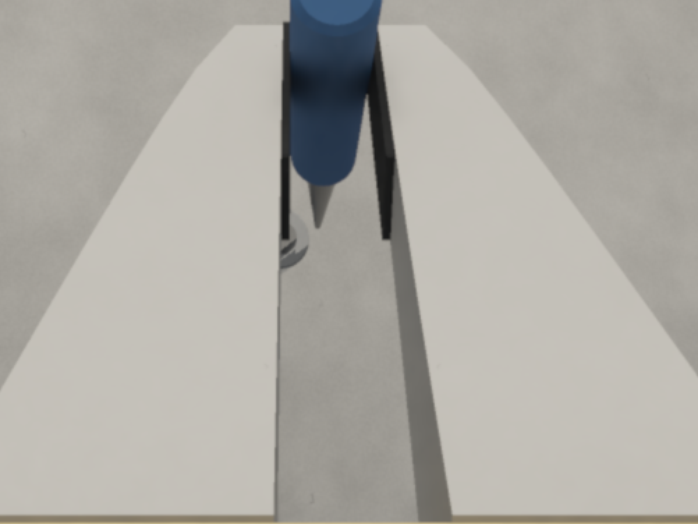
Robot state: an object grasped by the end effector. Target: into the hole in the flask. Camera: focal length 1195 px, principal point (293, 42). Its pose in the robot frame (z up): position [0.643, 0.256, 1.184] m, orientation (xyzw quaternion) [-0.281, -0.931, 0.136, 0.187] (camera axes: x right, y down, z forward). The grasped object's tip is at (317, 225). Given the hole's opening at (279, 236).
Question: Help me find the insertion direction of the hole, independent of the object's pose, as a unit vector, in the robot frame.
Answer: [0.00, 0.00, -1.00]
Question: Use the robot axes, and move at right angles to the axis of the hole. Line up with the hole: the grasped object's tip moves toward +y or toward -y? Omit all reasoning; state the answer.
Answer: -y
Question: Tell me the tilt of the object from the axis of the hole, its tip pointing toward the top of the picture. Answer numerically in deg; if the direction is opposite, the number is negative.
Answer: 0
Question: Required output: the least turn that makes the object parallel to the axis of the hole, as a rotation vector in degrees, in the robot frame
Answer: [-10, -12, 0]
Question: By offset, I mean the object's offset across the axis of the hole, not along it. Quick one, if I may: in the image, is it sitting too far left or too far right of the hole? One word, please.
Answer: right
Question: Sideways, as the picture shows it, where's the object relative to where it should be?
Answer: Too far right
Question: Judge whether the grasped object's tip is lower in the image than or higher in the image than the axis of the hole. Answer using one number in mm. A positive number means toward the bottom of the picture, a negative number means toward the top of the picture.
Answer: 0.2
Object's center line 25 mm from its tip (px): (320, 193)
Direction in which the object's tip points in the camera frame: [0.00, 0.38, 0.92]
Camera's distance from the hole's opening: 26.0 cm
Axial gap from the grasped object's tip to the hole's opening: 13.1 mm
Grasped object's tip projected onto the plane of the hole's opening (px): (300, 239)
